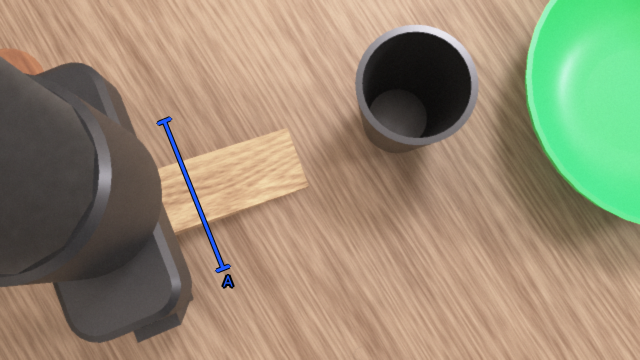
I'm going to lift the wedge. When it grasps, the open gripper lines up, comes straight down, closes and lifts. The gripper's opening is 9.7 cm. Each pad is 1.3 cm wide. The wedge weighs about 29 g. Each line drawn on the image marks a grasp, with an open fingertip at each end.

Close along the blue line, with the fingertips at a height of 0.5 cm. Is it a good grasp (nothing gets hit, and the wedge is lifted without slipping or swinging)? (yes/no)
yes
